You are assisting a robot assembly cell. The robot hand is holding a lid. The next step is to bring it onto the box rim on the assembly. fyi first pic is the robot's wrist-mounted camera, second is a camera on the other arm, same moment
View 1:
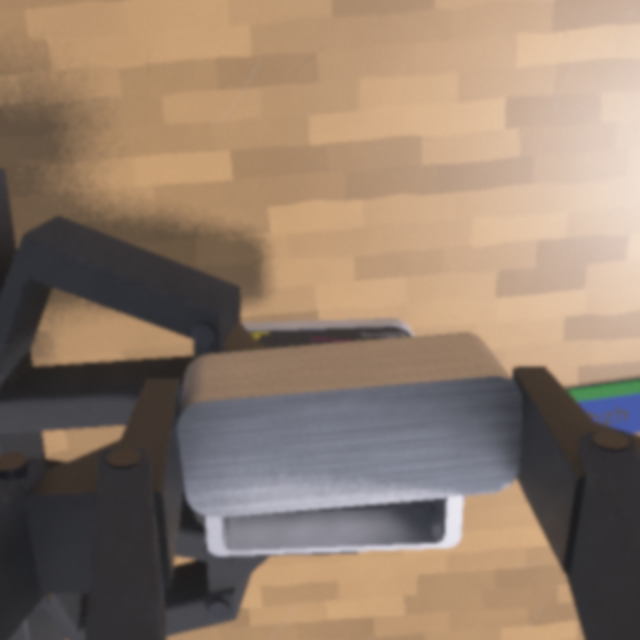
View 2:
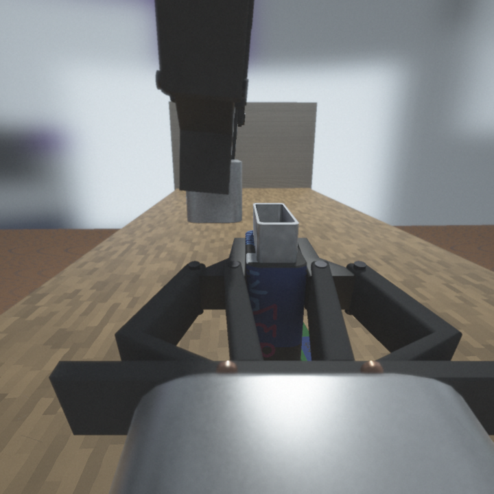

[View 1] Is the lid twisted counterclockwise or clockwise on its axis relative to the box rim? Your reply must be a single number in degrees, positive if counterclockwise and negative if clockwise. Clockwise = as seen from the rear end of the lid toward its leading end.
+3
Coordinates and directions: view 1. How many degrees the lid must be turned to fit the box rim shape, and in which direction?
3° clockwise
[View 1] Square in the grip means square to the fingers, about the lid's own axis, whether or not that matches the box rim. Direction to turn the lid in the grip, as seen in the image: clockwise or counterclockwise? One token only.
clockwise
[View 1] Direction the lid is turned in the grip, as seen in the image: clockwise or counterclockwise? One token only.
counterclockwise
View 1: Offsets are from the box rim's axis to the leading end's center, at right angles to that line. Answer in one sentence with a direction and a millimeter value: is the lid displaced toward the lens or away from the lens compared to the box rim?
It is displaced 24.3 mm toward the lens.
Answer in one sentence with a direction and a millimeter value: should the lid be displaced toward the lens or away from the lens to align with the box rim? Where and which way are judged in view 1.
It should be displaced 24.3 mm away from the lens.
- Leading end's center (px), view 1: (337, 396)
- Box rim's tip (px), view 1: (334, 516)
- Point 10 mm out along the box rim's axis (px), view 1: (338, 544)
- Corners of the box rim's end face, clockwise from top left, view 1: (203, 485), (464, 475), (460, 547), (208, 556)
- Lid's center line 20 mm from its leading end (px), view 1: (350, 445)
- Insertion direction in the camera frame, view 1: [-0.02, -0.40, 0.92]
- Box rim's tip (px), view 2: (272, 211)
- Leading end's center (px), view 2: (216, 210)
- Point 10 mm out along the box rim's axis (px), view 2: (273, 188)
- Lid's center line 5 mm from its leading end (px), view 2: (216, 199)
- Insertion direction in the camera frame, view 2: [0.00, 0.95, 0.31]
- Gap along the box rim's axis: 0.4 mm
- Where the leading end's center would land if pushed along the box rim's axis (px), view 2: (216, 211)
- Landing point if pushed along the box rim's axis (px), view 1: (337, 395)
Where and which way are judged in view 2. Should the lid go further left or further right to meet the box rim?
right
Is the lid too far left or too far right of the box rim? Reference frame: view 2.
left
